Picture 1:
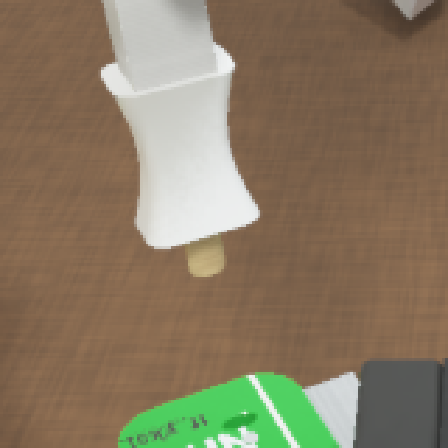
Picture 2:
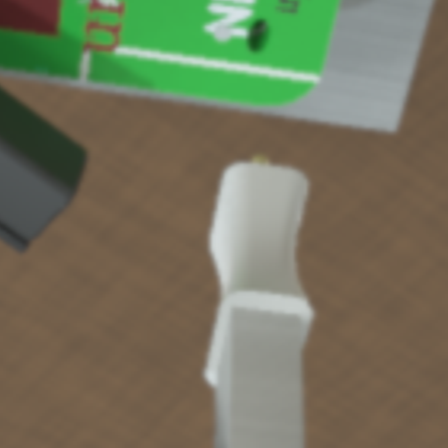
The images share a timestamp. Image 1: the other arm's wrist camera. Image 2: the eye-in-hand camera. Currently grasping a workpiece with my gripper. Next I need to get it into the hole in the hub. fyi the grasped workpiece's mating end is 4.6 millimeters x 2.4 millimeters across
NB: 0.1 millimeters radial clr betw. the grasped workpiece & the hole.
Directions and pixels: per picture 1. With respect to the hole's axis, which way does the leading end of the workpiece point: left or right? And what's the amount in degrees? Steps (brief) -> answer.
Leading end at (208, 271)
30 mm back along its center line: (163, 47)
If it were straight, that would be at (162, 47)
The difference has a component of 0.6 px right
At about 9.47 px/mm, that's 0.6 / 9.47 = 0.1 mm
Its back end leans asin(0.1 / 30) = 0° that way
Answer: 0 degrees
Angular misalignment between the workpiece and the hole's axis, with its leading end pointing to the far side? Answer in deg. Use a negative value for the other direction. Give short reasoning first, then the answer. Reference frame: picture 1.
Leading end at (208, 271)
30 mm back along its center line: (163, 47)
If it were straight, that would be at (162, 47)
The difference has a component of 0.1 px to the near side
At about 4.03 px/mm, that's 0.1 / 4.03 = 0.0 mm
Its back end leans asin(0.0 / 30) = 0° that way
Answer: 0
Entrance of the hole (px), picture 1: (239, 420)
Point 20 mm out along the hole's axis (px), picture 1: (215, 303)
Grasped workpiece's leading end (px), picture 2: (258, 168)
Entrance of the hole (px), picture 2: (258, 36)
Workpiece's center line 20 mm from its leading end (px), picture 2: (258, 293)
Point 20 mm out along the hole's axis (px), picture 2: (258, 140)
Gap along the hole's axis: 24.9 mm
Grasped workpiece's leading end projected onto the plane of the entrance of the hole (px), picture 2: (258, 36)
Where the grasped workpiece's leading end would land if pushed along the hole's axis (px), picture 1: (239, 420)
